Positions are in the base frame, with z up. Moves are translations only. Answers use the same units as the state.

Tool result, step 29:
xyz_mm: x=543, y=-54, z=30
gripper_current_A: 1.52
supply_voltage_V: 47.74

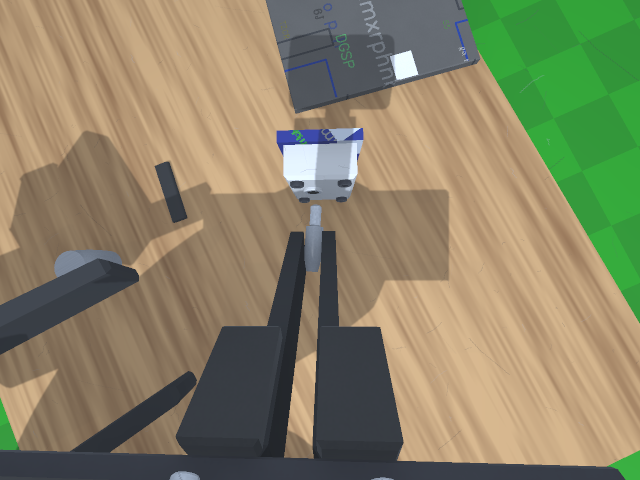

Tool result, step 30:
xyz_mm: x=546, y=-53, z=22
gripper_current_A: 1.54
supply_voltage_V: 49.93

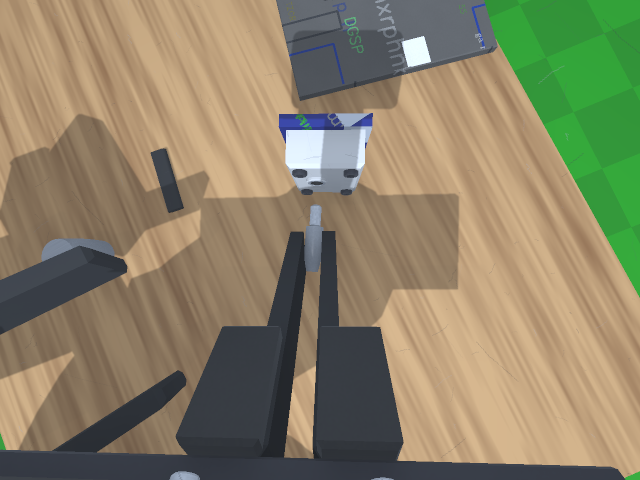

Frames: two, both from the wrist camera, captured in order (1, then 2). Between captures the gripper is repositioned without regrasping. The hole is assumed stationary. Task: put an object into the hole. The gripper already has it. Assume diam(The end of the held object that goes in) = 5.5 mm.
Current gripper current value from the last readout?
1.54 A

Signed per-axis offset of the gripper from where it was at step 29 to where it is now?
x=3, y=1, z=-8

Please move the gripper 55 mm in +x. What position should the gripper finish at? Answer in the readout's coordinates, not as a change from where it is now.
x=601, y=-53, z=22
